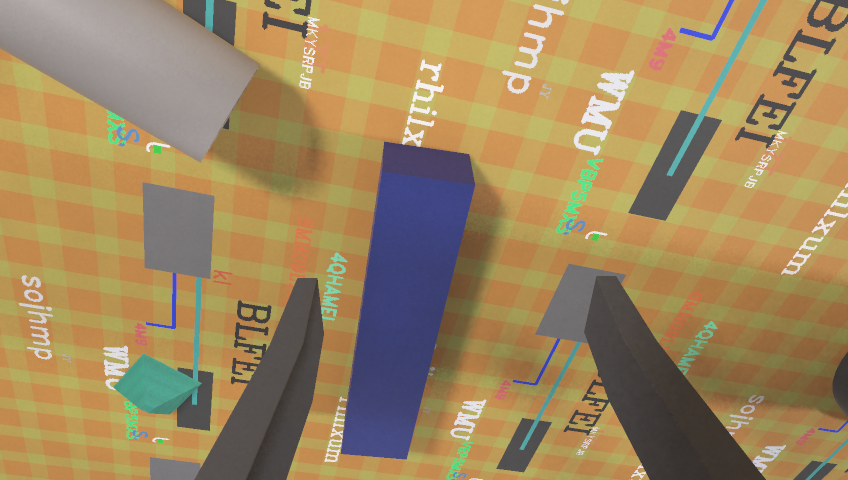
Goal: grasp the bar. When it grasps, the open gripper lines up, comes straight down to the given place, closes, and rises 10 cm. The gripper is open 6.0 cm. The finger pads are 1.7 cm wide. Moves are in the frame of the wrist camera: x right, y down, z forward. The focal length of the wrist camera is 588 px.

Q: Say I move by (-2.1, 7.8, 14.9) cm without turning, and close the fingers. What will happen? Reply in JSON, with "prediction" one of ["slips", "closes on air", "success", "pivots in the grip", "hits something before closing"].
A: {"prediction": "success"}

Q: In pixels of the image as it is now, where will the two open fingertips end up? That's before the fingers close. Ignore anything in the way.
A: (331, 436) and (457, 434)

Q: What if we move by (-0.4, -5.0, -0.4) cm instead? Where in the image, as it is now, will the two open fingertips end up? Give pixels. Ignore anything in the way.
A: (300, 75) and (577, 75)

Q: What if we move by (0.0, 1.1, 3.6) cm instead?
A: (343, 331) and (554, 330)

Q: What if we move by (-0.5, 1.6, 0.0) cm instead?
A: (299, 378) and (569, 375)
